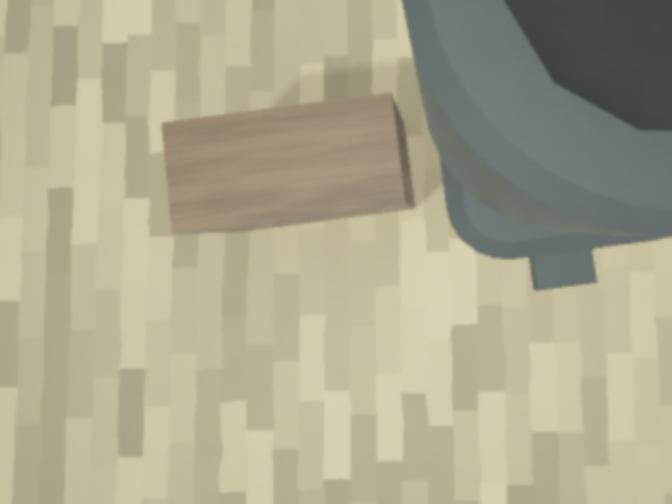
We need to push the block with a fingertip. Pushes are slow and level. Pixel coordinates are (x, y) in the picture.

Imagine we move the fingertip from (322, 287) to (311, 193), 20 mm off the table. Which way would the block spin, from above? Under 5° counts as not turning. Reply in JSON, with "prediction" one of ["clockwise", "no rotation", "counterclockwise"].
{"prediction": "no rotation"}
